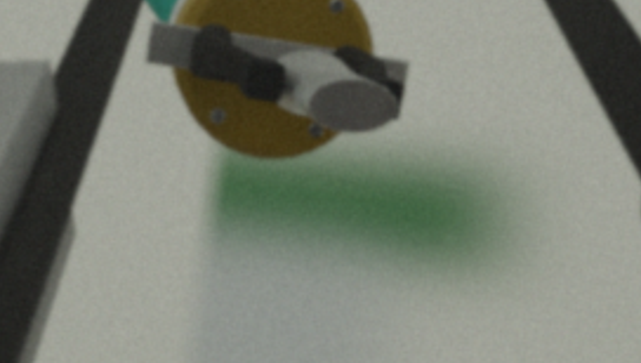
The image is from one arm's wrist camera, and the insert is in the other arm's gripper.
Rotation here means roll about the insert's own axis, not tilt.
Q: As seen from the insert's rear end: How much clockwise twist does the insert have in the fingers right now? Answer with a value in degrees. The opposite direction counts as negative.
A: 5
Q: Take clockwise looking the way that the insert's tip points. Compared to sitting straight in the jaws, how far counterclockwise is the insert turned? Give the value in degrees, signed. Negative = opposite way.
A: -5
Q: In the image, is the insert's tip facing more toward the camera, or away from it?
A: toward
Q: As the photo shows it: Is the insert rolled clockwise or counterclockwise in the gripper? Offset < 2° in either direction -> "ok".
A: counterclockwise
